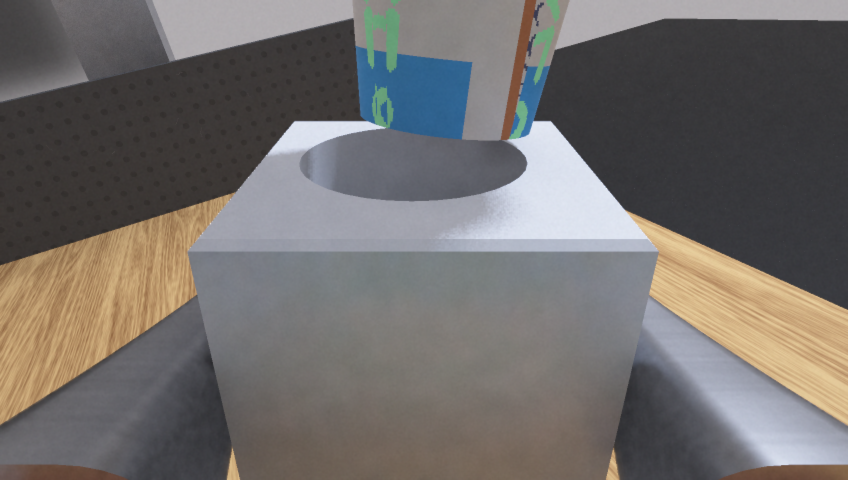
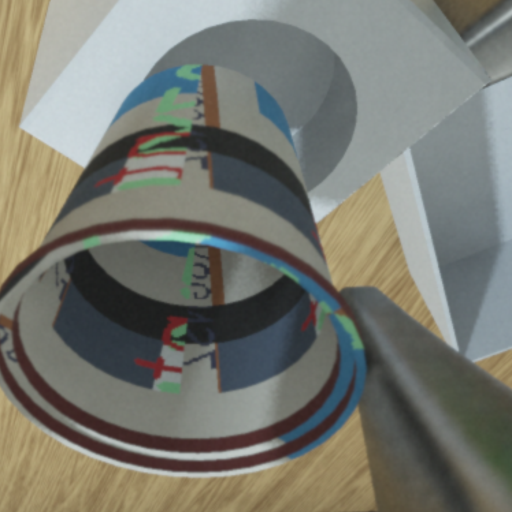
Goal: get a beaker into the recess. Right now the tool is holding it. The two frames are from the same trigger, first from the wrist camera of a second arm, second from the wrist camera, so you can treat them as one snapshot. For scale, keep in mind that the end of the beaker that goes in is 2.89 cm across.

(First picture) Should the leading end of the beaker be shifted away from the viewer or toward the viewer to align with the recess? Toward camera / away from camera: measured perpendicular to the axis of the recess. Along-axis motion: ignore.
Toward
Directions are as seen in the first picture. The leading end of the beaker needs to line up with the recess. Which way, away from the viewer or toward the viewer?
Toward
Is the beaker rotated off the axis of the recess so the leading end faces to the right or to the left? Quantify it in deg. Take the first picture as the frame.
5.3 deg left
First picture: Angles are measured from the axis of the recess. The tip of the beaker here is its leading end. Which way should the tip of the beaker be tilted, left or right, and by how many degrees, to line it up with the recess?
Right, 5.3 degrees
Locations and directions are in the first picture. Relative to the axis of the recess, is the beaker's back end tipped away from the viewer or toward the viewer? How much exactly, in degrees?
5.0 deg away
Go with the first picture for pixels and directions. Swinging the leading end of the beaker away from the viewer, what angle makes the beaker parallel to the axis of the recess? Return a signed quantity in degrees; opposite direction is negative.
+5.0
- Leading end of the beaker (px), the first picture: (445, 121)
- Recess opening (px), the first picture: (413, 157)
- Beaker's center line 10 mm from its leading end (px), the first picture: (451, 60)
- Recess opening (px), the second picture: (243, 127)
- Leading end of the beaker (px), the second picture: (200, 146)
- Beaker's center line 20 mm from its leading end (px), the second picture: (190, 224)
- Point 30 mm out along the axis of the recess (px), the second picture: (266, 245)
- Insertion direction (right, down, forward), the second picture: [-0.02, -0.66, 0.75]
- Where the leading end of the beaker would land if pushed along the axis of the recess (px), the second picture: (198, 130)
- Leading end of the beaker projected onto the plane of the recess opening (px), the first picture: (444, 147)
